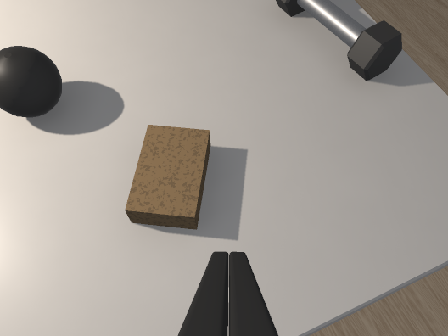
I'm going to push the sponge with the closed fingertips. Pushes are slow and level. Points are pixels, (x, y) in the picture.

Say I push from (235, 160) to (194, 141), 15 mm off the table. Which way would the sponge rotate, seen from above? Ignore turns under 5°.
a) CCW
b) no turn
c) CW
a
